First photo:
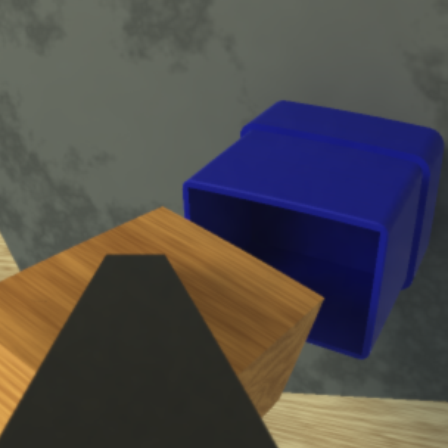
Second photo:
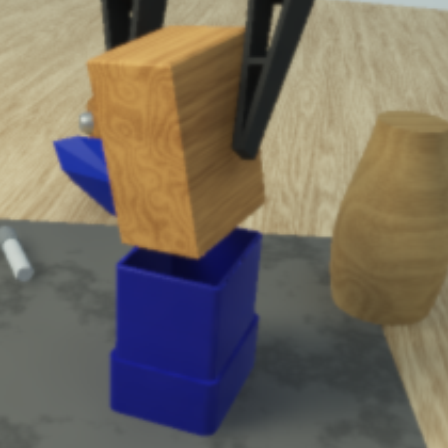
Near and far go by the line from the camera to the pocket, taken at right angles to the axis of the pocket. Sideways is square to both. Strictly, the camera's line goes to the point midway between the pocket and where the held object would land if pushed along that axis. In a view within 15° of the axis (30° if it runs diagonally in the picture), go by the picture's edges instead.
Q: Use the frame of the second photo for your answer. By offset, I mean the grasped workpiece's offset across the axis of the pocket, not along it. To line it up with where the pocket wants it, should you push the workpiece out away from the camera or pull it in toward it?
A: Push out
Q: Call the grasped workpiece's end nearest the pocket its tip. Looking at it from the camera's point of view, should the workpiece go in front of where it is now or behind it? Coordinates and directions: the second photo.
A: behind
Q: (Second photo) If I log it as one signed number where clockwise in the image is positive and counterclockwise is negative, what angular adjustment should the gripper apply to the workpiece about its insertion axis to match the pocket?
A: -13°
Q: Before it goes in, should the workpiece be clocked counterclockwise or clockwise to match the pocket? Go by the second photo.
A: counterclockwise
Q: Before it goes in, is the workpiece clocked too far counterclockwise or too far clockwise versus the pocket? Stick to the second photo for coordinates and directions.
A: clockwise
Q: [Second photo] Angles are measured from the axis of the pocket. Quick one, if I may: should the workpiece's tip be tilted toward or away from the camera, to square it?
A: Toward
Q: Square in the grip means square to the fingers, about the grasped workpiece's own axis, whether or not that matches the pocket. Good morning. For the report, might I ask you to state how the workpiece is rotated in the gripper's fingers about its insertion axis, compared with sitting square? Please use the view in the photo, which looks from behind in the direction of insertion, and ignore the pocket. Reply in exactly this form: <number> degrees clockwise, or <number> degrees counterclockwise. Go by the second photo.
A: 13 degrees clockwise
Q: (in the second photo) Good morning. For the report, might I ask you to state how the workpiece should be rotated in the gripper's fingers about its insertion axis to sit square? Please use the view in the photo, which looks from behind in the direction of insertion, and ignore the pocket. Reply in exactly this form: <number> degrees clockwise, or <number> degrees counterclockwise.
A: 13 degrees counterclockwise
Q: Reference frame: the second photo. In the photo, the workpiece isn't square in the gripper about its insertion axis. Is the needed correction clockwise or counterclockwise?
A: Counterclockwise
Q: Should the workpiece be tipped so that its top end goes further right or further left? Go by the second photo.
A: right
